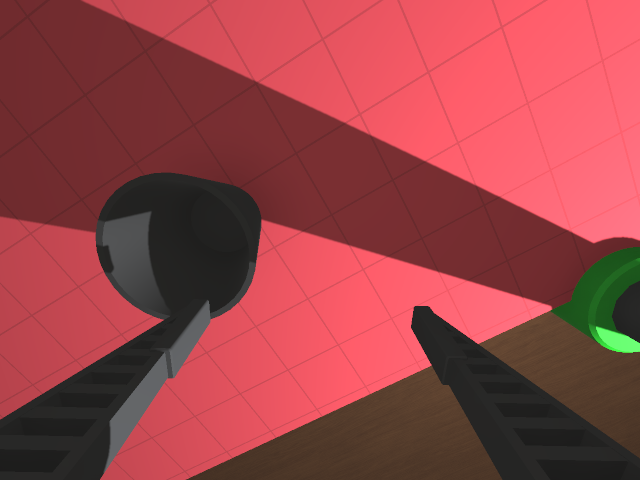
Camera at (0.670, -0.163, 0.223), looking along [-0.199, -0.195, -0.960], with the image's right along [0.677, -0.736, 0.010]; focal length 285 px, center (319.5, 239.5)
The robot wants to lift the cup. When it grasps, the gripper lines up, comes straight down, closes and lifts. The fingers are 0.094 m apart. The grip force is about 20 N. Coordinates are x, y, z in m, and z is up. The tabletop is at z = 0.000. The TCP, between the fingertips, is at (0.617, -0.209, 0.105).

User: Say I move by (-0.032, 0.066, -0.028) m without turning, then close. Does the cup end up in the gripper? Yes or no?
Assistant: Yes

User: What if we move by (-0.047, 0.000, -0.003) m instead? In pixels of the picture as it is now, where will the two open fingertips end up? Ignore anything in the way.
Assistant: (156, 369) and (341, 374)

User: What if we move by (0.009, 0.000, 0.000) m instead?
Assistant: (221, 298) and (425, 304)

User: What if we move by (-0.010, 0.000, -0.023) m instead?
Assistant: (214, 301) and (385, 306)

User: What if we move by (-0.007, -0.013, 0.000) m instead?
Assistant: (222, 337) and (418, 342)

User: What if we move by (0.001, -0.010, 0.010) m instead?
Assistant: (221, 335) and (435, 341)

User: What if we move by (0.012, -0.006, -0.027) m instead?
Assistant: (250, 278) and (420, 283)

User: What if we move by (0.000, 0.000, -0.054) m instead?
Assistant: (240, 267) and (385, 272)

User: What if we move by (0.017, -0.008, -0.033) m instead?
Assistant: (260, 270) and (424, 275)
